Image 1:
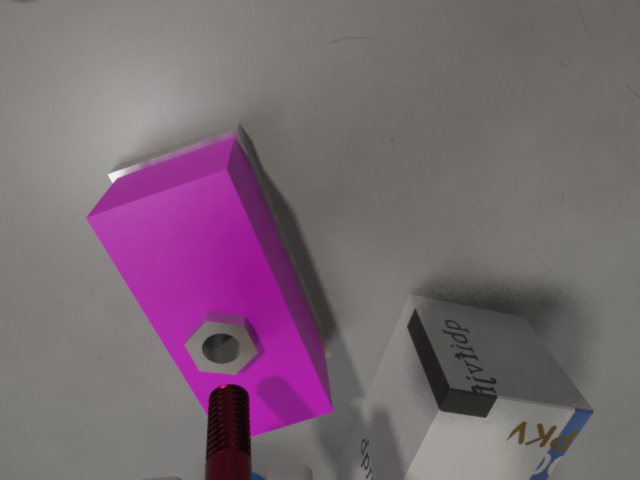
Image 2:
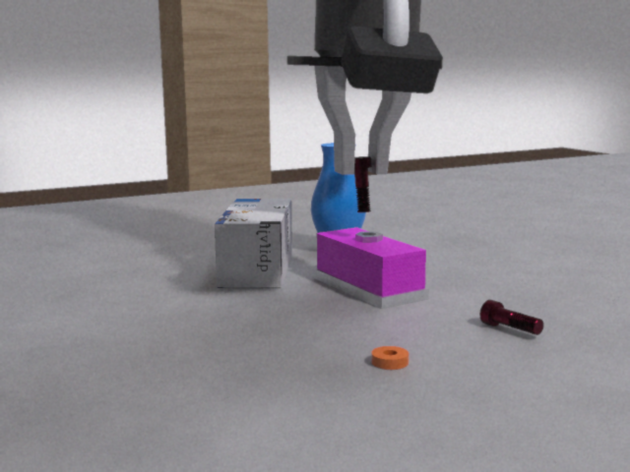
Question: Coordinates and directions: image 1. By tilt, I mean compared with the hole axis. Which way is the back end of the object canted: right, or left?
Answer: It's canted right.
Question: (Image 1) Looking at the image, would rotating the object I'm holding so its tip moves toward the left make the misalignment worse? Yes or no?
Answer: Yes
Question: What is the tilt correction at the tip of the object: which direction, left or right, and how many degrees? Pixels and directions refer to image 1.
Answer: Right, 4°
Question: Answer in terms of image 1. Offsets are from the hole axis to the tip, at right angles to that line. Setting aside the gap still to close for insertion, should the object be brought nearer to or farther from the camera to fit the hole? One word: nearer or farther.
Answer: nearer
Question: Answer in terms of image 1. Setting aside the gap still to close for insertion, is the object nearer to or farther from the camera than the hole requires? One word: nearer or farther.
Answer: farther
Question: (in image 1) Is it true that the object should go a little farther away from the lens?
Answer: No
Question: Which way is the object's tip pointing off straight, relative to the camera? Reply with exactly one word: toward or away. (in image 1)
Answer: toward
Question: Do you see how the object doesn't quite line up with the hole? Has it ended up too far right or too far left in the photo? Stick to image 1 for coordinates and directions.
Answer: It's ended up too far right.
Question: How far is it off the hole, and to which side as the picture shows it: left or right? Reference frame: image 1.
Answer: 3 mm to the right
